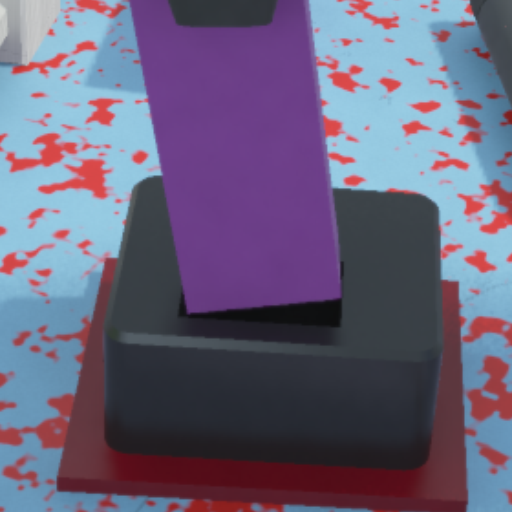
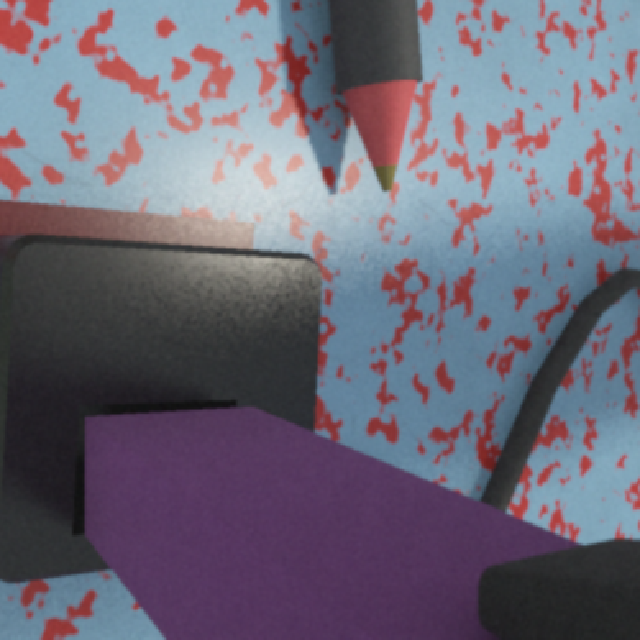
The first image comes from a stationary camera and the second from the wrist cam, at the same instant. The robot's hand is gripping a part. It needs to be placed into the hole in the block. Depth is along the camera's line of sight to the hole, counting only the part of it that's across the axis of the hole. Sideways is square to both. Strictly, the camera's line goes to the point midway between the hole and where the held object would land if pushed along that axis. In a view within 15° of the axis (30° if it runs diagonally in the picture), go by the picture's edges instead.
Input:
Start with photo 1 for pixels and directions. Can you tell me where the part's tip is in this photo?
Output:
[265, 278]

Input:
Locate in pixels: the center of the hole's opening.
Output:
[262, 288]

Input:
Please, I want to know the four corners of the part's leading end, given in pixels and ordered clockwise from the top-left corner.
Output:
[196, 258], [334, 245], [337, 299], [193, 313]

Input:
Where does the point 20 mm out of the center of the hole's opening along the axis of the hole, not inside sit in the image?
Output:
[267, 201]

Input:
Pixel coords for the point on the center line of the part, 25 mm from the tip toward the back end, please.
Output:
[248, 169]

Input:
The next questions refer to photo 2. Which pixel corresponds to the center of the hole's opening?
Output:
[159, 464]

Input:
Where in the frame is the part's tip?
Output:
[169, 467]

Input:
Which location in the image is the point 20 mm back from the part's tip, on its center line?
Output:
[235, 515]

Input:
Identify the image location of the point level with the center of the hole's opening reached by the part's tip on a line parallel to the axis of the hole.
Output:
[161, 463]

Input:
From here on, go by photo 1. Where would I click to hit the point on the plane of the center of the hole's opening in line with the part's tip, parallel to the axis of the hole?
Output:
[264, 288]

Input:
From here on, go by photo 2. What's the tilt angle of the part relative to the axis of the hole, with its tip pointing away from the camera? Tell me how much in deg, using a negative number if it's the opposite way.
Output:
8

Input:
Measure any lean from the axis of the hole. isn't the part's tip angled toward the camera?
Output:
no

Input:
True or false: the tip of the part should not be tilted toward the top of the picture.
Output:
True

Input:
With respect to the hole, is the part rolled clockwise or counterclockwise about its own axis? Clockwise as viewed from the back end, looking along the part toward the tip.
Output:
counterclockwise

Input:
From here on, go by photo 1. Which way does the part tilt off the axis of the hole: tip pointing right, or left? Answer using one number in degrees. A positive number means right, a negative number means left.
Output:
9

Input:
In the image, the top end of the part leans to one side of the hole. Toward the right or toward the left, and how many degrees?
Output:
Toward the left, 9°
